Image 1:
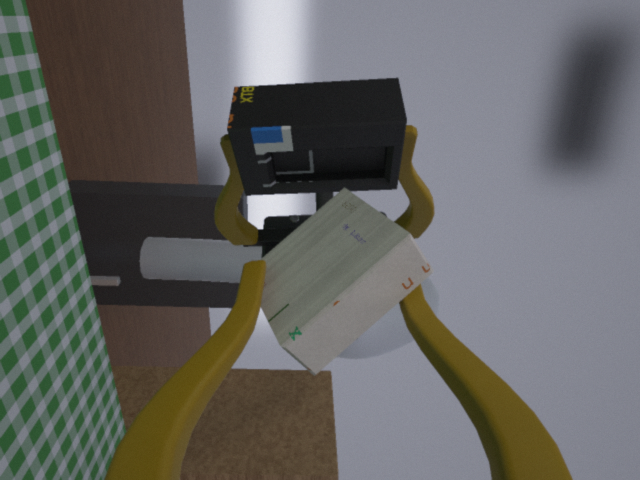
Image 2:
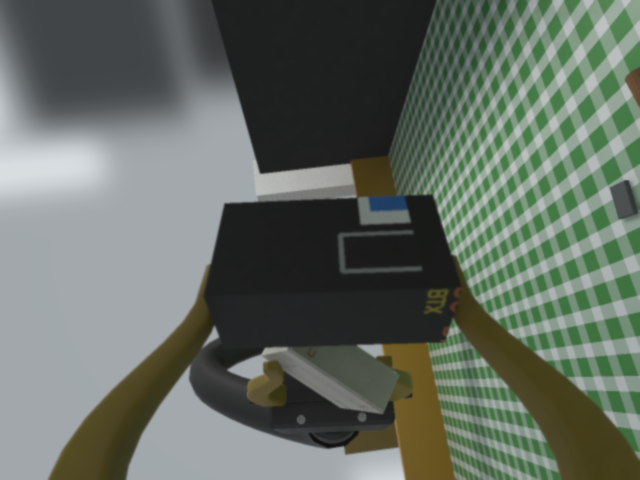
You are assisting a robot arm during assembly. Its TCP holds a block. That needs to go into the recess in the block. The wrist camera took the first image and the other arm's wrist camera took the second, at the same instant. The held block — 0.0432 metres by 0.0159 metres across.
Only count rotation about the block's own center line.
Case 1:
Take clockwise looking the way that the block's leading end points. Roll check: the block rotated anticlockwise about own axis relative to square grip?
Yes
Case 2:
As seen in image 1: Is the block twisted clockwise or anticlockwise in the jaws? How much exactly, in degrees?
Anticlockwise, 33°
